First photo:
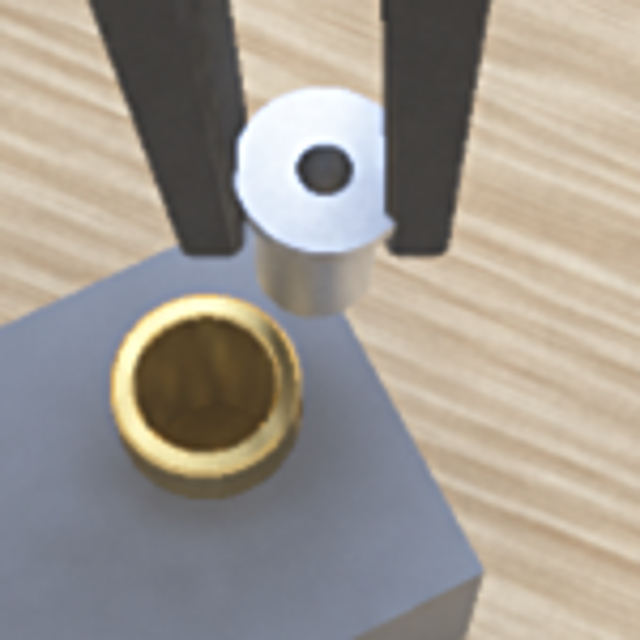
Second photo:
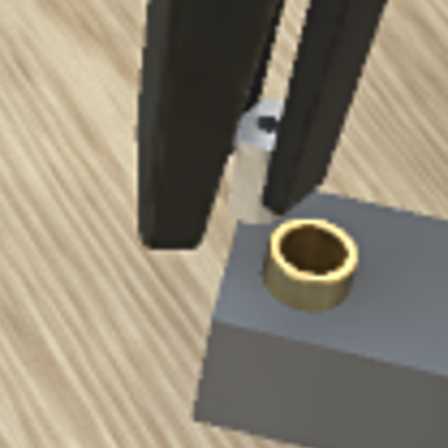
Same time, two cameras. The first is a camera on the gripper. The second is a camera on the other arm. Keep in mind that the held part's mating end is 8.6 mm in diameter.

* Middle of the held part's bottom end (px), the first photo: (313, 261)
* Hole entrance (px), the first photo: (205, 382)
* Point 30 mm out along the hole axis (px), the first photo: (182, 226)
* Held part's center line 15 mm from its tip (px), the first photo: (323, 177)
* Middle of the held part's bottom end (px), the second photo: (256, 205)
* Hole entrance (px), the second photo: (313, 249)
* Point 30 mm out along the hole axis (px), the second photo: (348, 104)
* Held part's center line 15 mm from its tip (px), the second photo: (267, 130)
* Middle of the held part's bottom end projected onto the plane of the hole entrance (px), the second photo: (248, 243)
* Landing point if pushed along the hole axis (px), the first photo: (314, 302)

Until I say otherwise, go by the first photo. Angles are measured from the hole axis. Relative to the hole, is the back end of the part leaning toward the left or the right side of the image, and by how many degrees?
Toward the right side, 3 degrees

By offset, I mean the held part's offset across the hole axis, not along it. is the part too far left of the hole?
no

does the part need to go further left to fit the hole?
yes

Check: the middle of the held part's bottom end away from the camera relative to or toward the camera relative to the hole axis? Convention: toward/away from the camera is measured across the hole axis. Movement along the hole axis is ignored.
Away

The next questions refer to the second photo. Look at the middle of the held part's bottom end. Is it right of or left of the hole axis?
Left
